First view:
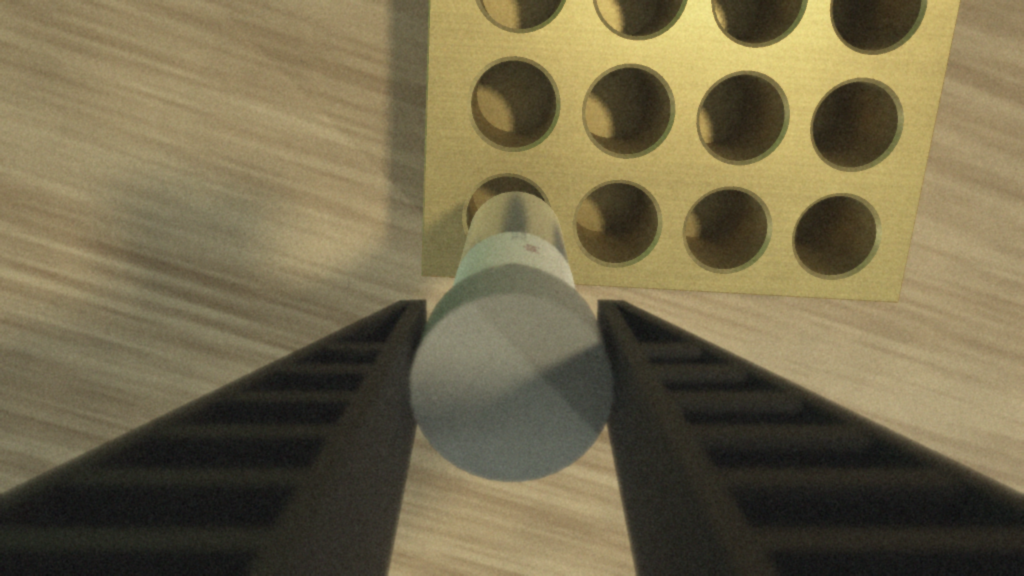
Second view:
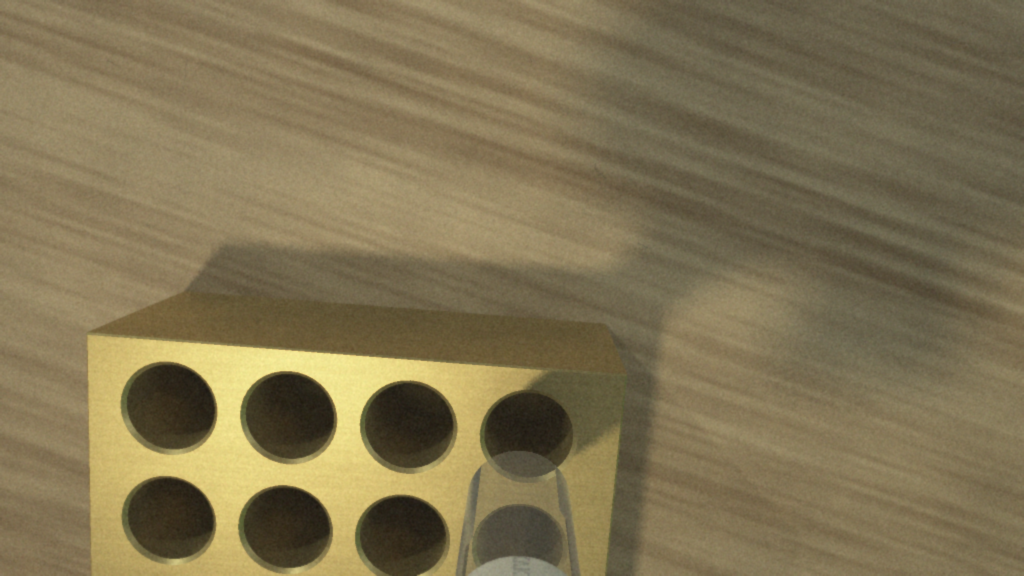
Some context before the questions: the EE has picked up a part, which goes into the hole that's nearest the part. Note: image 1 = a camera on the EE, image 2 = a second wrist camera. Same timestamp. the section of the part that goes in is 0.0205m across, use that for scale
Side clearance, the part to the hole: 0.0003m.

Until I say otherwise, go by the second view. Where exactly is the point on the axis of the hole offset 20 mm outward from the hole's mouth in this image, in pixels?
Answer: (528, 470)
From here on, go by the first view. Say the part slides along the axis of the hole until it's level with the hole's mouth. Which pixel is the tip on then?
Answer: (514, 210)
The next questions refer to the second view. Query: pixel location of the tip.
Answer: (518, 497)
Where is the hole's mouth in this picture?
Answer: (528, 436)
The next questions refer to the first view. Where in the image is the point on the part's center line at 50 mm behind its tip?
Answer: (513, 304)
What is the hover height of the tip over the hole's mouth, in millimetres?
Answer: 29.0 mm
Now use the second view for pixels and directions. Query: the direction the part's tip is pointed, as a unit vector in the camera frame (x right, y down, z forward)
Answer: [0.01, -0.18, 0.98]
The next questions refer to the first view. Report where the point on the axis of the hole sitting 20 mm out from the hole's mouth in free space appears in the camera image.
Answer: (506, 236)
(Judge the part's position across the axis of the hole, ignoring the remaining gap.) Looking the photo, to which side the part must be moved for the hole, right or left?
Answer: Left
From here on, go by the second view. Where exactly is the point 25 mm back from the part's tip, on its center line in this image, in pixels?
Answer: (518, 561)
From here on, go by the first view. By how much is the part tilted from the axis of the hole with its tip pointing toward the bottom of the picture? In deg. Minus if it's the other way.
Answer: 1
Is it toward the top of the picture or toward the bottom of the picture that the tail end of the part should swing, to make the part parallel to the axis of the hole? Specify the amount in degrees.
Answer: Down, 1 degree
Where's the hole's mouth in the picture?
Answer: (507, 218)
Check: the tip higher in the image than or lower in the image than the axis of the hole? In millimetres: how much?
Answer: Higher, 2.0 mm
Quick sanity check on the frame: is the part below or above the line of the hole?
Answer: Above
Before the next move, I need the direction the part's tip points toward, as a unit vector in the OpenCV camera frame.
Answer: [0.01, -0.28, 0.96]
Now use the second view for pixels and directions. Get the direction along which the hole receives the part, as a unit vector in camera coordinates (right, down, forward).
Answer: [0.02, -0.17, 0.98]
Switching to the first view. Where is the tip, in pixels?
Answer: (515, 236)
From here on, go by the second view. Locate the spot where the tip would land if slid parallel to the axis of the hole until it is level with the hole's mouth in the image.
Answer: (520, 444)
